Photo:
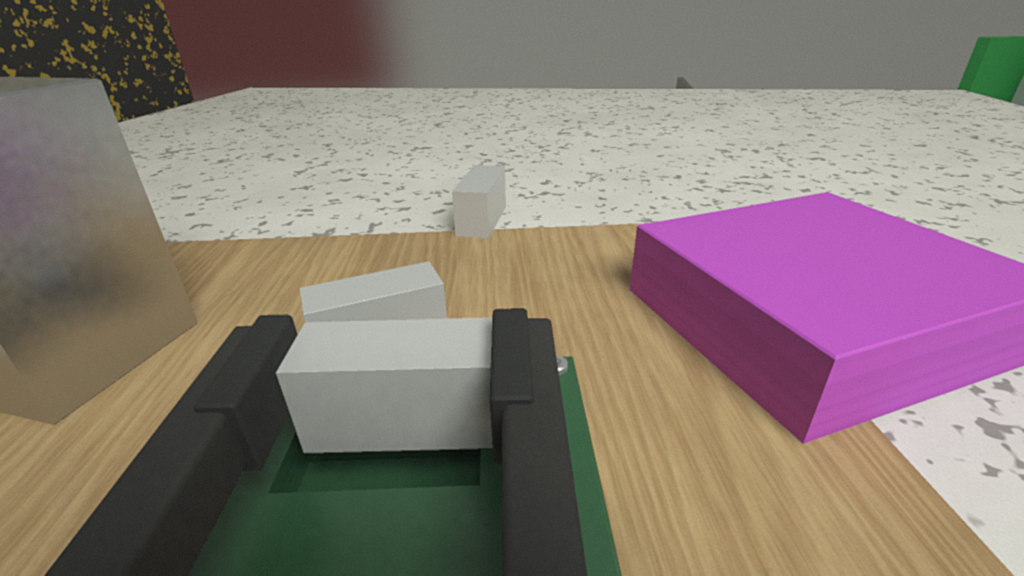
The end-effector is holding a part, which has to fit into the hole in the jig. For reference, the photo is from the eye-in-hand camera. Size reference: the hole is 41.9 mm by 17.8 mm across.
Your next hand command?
Move the part 6.2 mm left and 4.9 mm closer to the camera. Then push it straight in.

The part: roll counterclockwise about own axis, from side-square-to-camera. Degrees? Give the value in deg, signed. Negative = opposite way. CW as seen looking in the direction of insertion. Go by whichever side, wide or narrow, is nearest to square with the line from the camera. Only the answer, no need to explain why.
-16.7

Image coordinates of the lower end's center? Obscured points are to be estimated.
(406, 421)

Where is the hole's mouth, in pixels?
(382, 454)

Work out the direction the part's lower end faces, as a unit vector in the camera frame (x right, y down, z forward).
[0.02, 0.85, 0.52]

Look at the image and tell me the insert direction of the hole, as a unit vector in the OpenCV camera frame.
[0.02, 0.86, 0.50]

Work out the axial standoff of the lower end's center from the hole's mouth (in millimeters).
2.7

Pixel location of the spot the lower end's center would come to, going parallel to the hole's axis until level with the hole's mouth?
(408, 430)
